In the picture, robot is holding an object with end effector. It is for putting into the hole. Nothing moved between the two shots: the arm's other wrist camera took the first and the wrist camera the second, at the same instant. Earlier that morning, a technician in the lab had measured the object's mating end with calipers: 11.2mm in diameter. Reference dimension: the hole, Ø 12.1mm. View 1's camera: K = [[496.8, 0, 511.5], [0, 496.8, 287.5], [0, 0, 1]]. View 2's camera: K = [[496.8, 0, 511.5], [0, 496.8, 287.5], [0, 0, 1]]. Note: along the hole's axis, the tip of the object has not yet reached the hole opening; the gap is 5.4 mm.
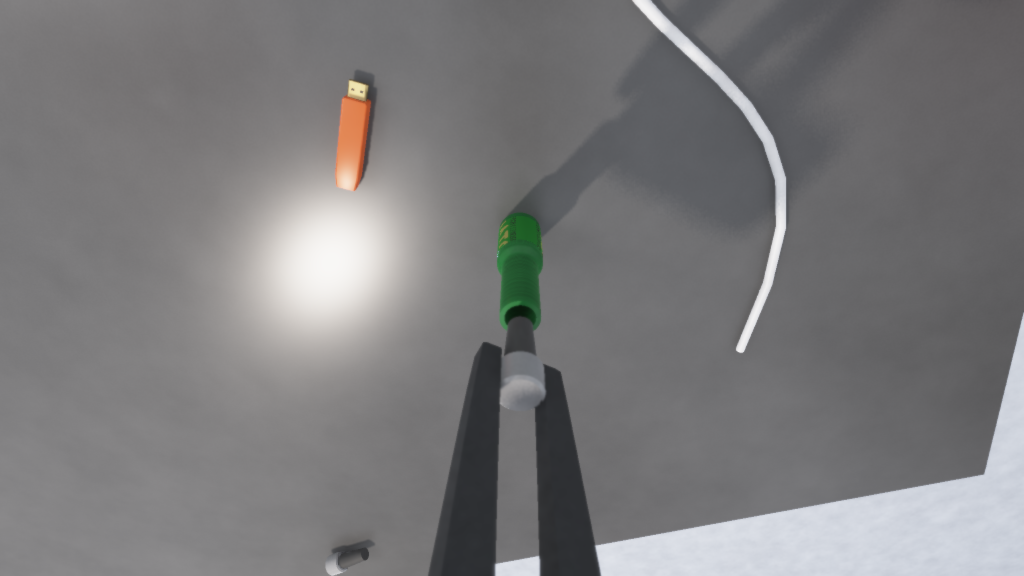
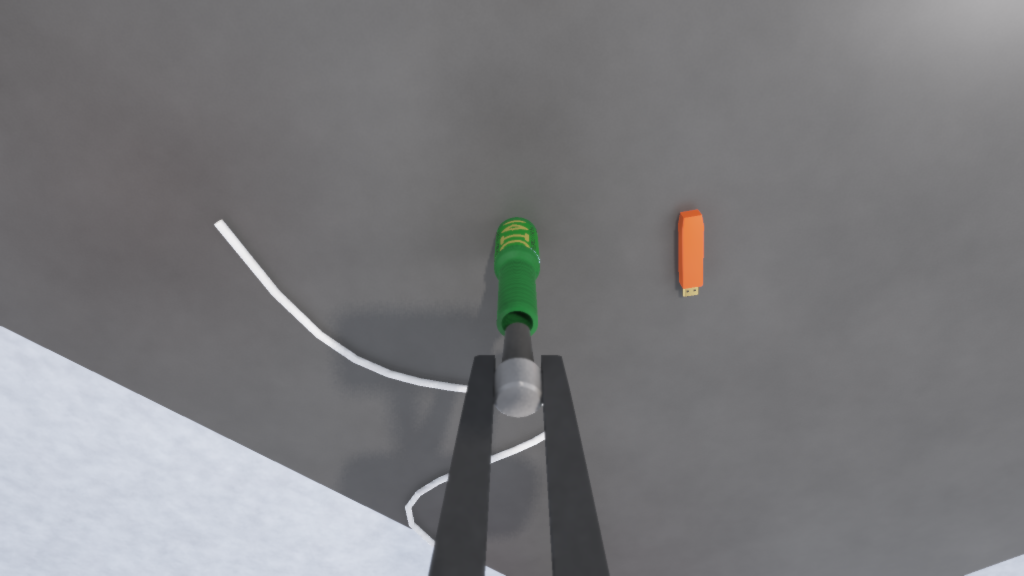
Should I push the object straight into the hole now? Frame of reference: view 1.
Yes. It's lined up and straight, so push it straight in.
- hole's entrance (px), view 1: x=520, y=318
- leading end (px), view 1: x=520, y=326
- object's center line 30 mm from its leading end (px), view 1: x=520, y=384
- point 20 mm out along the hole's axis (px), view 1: x=520, y=352
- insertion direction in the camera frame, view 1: [0.01, -0.54, 0.84]
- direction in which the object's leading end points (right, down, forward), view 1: [0.01, -0.54, 0.84]
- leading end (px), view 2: x=517, y=332
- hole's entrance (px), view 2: x=517, y=323
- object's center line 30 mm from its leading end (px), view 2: x=518, y=390
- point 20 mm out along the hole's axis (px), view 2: x=517, y=358
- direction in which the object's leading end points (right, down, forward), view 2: [0.00, -0.55, 0.84]
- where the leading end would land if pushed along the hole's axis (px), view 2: x=517, y=323
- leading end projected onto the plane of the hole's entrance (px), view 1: x=520, y=318
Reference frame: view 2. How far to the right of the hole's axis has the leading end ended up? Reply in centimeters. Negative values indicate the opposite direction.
+0.01
